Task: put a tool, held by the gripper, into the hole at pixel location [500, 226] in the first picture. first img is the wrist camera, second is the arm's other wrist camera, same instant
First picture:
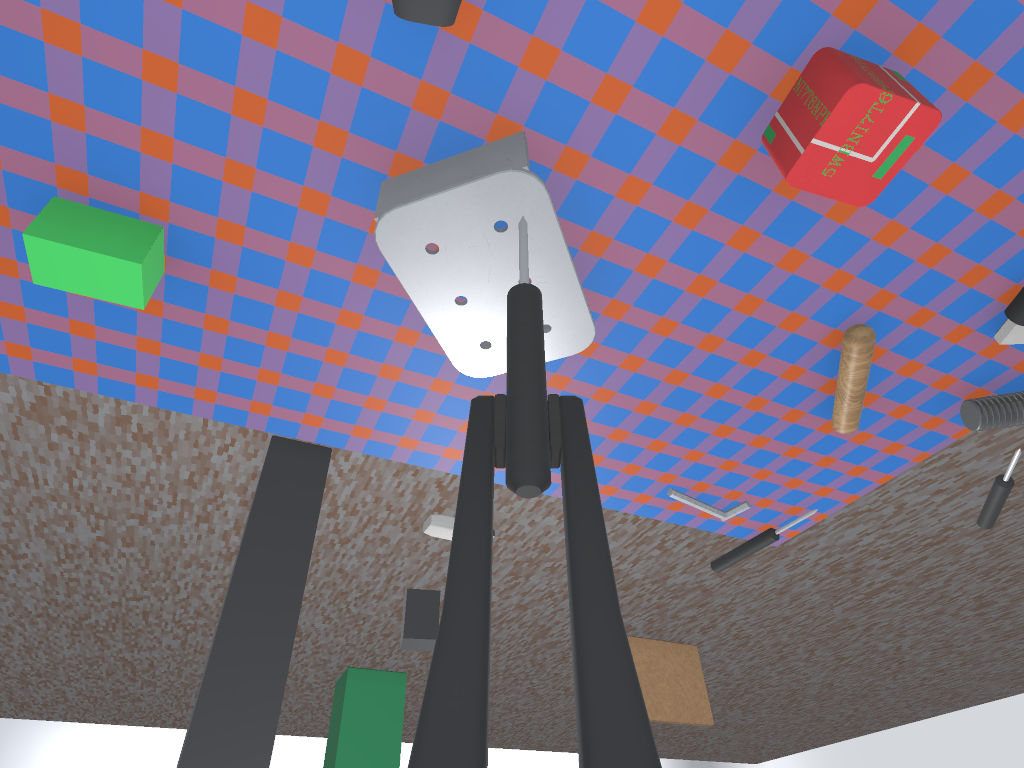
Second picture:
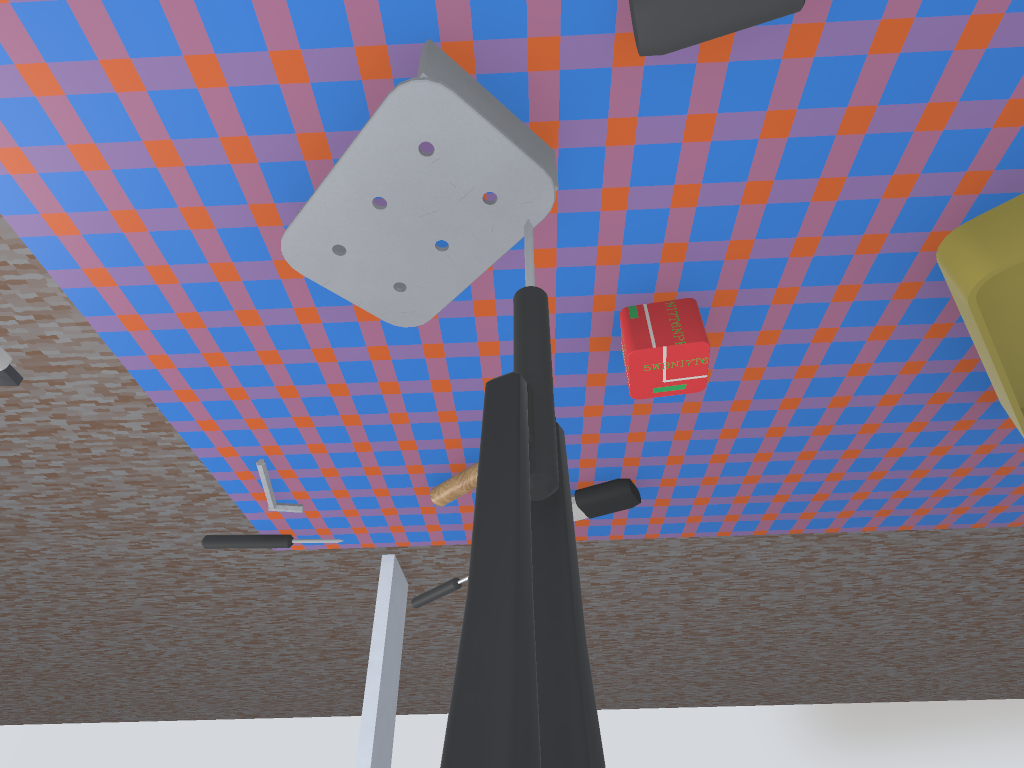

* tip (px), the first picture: [522, 216]
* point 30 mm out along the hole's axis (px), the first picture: [503, 289]
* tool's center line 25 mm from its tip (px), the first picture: [524, 270]
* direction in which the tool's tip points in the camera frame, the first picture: [0.00, -0.75, 0.66]
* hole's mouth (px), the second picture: [490, 198]
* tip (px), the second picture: [528, 219]
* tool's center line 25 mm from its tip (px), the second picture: [529, 273]
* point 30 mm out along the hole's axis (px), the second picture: [489, 263]
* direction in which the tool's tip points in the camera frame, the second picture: [0.00, -0.75, 0.66]
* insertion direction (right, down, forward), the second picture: [-0.01, -0.77, 0.64]
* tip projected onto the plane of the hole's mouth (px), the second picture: [527, 201]
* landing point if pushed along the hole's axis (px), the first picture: [521, 199]
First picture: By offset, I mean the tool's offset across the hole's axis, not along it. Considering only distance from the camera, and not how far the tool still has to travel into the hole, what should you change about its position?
Move it farther from the camera
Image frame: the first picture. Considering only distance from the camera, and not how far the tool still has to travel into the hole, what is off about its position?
It is too close to the camera
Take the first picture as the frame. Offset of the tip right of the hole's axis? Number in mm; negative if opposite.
+7
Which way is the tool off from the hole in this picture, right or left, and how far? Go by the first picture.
Right, 7 mm
